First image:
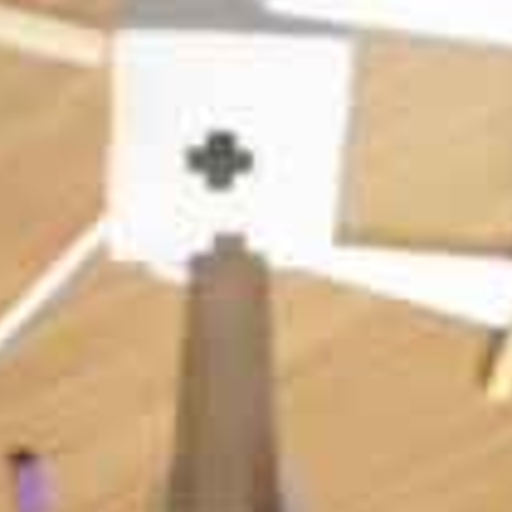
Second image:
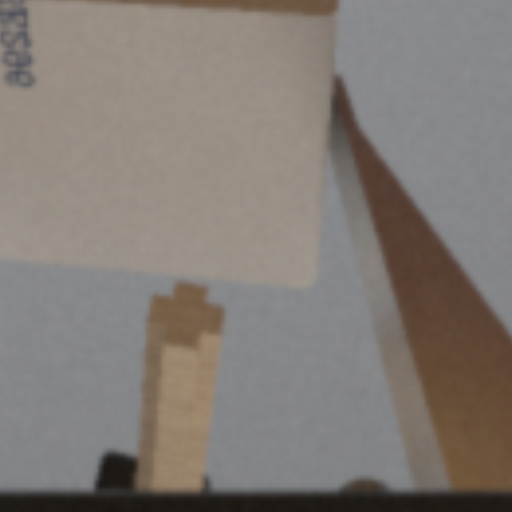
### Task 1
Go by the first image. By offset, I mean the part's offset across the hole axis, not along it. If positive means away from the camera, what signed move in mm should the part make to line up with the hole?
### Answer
-1.8 mm
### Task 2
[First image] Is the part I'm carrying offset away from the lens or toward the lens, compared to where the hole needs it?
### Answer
It's offset away from the lens.
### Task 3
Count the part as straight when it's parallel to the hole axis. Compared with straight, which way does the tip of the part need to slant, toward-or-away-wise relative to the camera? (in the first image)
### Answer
Toward the camera
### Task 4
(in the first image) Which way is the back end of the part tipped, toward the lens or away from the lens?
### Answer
Toward the lens
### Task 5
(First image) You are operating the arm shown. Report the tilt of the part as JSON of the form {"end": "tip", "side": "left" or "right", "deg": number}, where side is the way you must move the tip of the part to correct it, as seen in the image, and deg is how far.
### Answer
{"end": "tip", "side": "left", "deg": 1.6}
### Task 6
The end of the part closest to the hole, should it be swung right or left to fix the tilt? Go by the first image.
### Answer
It should be swung left.
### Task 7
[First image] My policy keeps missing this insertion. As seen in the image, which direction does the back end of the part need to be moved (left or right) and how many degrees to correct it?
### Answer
Right, 1.6 degrees
